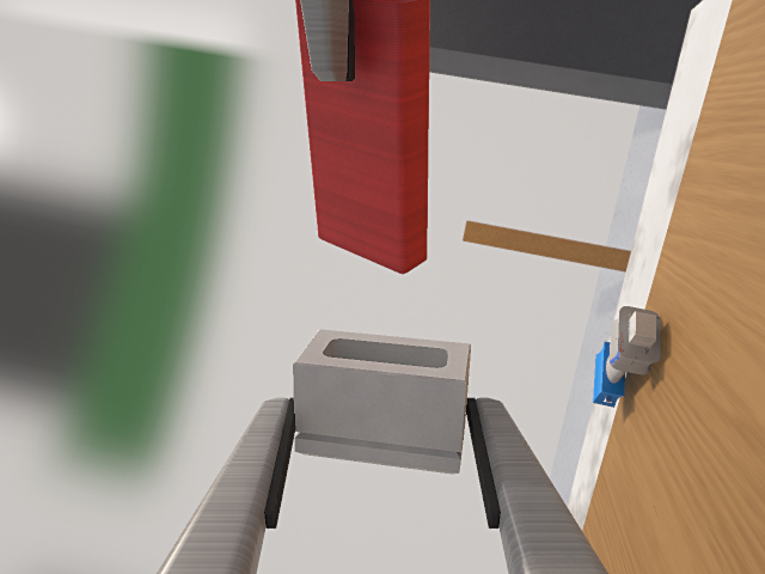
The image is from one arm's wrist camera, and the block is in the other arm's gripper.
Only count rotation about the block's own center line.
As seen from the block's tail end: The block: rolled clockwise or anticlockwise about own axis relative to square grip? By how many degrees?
14° clockwise
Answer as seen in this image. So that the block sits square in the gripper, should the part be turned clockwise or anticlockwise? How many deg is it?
14° anticlockwise
